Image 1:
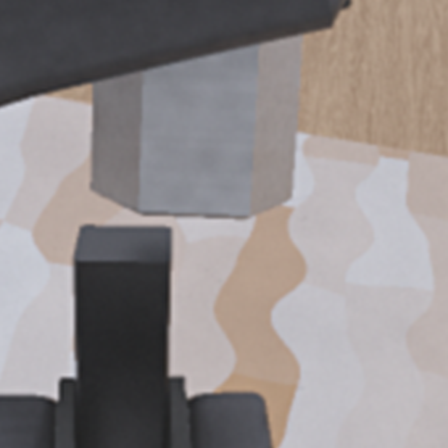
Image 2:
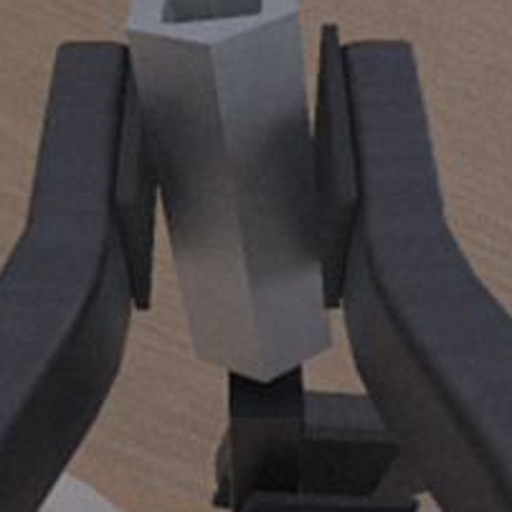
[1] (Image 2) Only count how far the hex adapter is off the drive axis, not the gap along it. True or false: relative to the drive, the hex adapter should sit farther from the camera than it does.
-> False
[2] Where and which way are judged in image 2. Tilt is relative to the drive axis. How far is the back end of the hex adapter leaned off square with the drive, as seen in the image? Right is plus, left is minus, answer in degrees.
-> -7°
